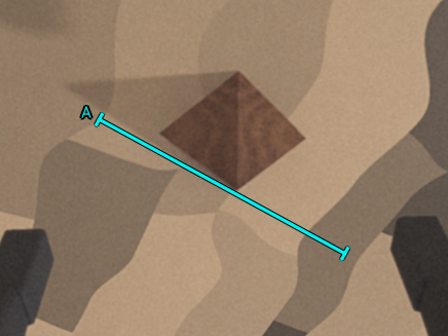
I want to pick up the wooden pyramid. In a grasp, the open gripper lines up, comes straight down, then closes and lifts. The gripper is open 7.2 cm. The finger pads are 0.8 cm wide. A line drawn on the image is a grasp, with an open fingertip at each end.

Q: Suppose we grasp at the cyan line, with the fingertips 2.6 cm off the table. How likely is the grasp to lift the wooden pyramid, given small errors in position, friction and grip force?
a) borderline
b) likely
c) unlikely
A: c
